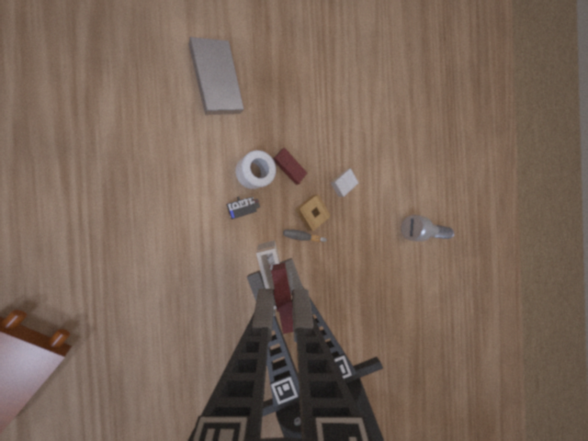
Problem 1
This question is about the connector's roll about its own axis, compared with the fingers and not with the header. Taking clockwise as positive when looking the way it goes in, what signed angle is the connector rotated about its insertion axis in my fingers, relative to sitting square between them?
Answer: -11°
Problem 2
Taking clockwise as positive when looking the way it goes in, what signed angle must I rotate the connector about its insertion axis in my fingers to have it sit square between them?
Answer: 11°
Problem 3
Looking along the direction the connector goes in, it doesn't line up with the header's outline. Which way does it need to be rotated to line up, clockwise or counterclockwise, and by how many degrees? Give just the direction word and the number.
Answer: counterclockwise 3
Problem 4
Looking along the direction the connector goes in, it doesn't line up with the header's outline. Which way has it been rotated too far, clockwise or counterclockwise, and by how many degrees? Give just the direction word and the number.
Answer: clockwise 3
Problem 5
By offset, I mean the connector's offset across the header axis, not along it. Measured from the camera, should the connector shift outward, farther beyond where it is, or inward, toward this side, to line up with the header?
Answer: Inward
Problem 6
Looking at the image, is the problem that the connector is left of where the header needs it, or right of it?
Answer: It's right of it.
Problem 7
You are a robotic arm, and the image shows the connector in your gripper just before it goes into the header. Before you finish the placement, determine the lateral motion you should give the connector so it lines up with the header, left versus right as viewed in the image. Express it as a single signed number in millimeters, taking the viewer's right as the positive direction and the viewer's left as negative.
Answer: -7 mm
